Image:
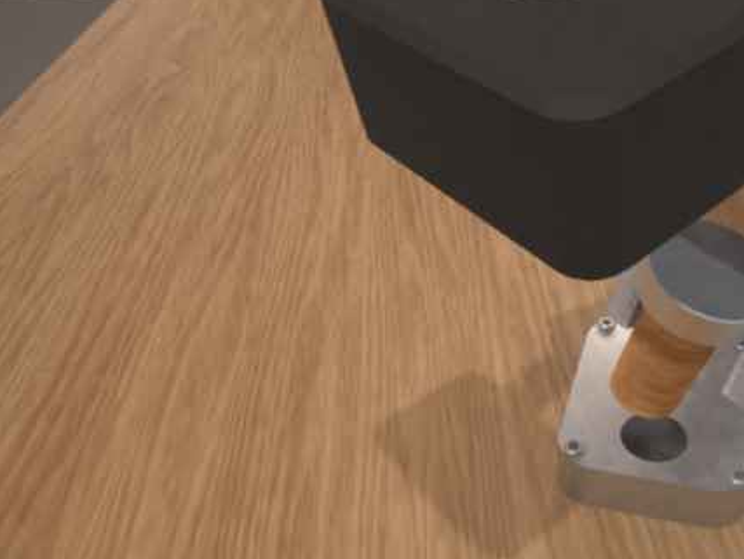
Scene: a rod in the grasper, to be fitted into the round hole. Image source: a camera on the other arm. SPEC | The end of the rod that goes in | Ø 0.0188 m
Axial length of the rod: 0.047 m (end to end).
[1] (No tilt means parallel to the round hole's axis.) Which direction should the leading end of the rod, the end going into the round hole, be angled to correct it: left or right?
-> right

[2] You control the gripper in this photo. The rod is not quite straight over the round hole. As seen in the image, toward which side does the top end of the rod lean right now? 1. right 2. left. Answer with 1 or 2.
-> 1

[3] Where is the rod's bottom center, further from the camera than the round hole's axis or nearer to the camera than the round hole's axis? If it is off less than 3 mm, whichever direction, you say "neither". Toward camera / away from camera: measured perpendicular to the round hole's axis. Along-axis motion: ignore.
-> nearer

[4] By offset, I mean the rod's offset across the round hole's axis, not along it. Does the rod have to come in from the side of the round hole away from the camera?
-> No

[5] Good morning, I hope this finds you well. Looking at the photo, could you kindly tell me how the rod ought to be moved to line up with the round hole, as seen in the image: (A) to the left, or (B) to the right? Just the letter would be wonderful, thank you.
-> B

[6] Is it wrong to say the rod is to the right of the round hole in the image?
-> Yes

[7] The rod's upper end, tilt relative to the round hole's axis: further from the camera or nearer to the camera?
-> nearer

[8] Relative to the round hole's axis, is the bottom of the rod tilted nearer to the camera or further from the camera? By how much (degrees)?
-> further, 9°
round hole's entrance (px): (654, 436)
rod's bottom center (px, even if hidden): (643, 391)
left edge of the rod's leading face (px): (616, 383)
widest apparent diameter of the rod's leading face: 57 px
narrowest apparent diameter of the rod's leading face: 44 px
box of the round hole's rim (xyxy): [620, 412, 687, 462]
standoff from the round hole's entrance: 22.4 mm
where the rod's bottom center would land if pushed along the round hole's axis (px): (635, 449)
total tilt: 16°
